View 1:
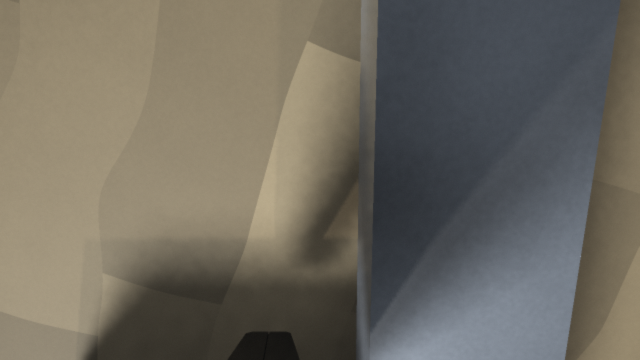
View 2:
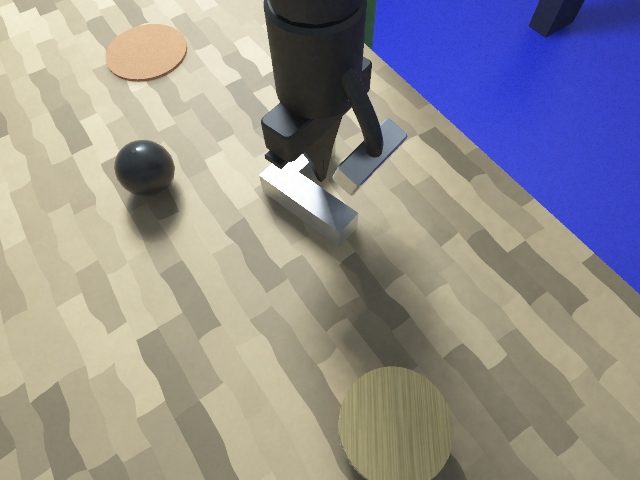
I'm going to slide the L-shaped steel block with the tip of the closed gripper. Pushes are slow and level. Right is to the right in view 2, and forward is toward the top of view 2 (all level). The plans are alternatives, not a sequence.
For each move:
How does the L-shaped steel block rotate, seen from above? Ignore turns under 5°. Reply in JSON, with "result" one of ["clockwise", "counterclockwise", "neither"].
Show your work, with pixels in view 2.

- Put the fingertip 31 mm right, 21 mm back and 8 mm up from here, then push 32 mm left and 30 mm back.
Center of mass: (308, 184)
Path: (352, 191) to (320, 217)
Looking along the push, its line passes 40 mm left of the center of mass.
Pushing on the left turns it clockwise.
Answer: {"result": "clockwise"}

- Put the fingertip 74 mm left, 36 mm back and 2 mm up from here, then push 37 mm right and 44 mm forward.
Center of mass: (308, 184)
Path: (247, 208) to (286, 172)
Looking along the push, its line passes 28 mm left of the center of mass.
Pushing on the left turns it clockwise.
Answer: {"result": "clockwise"}

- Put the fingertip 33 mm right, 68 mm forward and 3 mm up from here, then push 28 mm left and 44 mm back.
Center of mass: (308, 184)
Path: (351, 126) to (326, 159)
Looking along the push, its line passes 1 mm right of the center of mass.
That leaves almost no lever to turn it.
Answer: {"result": "neither"}
